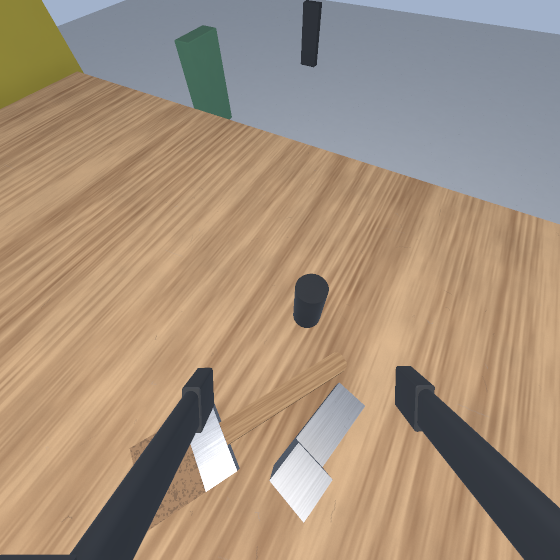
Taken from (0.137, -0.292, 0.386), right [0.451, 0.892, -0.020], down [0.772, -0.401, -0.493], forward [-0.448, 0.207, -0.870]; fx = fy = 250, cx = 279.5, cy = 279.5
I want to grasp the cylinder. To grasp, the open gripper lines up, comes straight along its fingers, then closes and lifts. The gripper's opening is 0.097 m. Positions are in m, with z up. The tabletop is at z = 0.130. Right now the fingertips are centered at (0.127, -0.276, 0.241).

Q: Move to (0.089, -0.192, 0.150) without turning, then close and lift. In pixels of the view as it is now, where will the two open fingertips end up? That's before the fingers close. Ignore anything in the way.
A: (304, 320) and (402, 319)

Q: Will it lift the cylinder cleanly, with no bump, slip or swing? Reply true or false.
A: false
